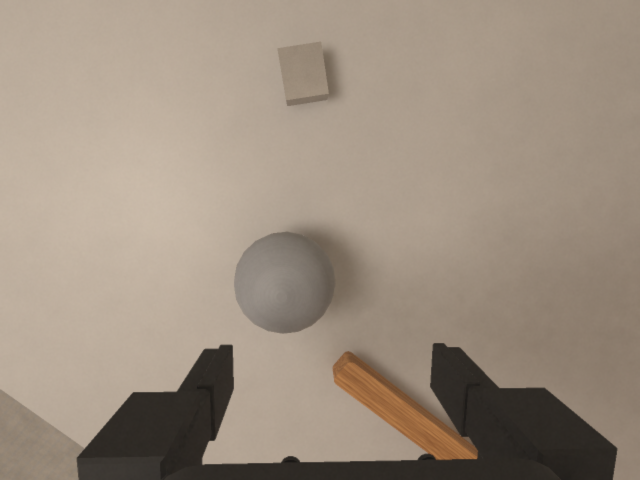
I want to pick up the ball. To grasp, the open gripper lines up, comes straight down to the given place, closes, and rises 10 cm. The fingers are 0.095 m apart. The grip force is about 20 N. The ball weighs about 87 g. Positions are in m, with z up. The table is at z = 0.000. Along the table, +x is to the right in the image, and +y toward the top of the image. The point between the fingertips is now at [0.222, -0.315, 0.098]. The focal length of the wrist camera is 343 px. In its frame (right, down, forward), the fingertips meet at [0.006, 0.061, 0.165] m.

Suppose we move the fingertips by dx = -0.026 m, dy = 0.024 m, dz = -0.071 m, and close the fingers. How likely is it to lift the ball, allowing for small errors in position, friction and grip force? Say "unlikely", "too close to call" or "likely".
likely

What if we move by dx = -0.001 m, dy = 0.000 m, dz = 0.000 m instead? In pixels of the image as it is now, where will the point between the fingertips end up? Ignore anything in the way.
[331, 366]

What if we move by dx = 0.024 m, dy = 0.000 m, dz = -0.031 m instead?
[370, 337]
